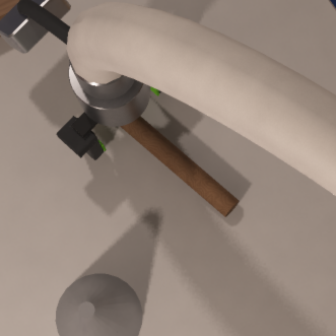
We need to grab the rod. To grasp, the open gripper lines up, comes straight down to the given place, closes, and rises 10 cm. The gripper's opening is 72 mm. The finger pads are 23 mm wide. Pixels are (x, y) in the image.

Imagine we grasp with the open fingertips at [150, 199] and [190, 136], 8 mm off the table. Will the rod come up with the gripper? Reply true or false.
true
